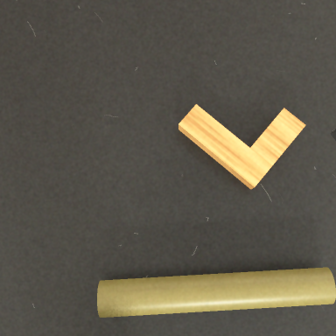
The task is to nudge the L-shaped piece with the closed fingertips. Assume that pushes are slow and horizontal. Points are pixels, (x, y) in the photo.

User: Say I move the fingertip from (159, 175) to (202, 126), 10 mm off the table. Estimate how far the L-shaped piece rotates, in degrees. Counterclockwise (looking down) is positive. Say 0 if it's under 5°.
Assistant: -17
